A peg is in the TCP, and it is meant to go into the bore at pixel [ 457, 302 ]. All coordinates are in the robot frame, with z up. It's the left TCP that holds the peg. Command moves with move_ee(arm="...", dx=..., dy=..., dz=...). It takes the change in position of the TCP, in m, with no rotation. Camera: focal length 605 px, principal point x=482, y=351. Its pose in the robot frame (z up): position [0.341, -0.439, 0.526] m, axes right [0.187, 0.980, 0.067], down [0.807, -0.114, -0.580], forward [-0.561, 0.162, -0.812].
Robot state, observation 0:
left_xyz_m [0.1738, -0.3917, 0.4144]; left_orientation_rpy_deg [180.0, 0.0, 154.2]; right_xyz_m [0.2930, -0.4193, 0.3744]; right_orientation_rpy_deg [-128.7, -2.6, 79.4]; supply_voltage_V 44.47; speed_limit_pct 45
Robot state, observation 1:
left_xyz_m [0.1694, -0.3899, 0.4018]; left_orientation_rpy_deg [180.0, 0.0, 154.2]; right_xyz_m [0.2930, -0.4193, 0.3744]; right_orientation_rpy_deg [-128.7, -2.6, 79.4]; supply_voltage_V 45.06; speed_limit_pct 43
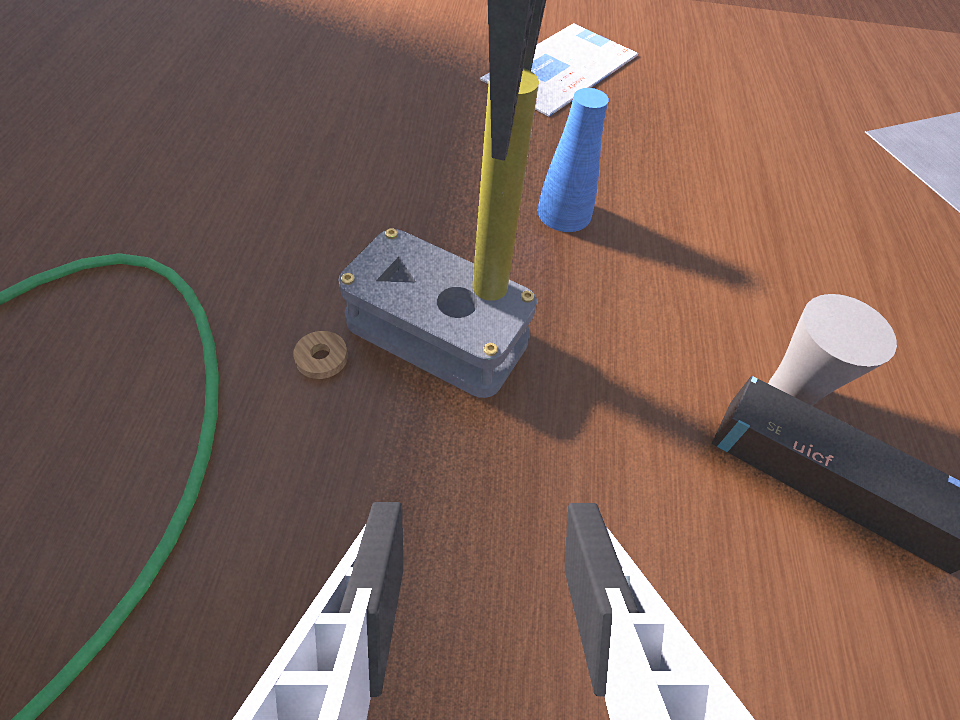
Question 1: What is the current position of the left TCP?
[0.1694, -0.3899, 0.4018]
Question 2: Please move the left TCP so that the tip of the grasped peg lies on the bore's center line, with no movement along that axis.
move_ee(arm="left", dx=0.0048, dy=-0.0153, dz=0.0000)
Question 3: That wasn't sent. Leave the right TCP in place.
move_ee(arm="right", dx=0.0000, dy=0.0000, dz=0.0000)
